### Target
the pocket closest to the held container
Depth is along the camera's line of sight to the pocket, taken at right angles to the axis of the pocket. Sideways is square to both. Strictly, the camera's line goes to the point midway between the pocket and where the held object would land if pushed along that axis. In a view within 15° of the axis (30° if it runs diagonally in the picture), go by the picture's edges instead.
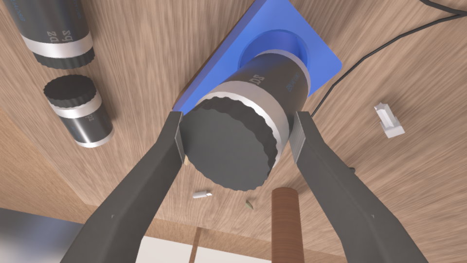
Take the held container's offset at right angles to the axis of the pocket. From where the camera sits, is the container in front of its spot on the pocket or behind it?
behind

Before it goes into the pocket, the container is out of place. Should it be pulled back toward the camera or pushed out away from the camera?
Pulled back

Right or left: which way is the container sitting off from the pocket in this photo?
left

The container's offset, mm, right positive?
-2.1 mm

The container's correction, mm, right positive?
2.1 mm

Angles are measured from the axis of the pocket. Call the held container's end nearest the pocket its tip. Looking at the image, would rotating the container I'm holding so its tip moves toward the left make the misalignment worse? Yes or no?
No

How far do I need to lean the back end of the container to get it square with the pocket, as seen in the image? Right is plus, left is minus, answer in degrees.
23°

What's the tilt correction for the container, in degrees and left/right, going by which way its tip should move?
23° left

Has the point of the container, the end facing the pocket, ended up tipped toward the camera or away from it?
Away from it
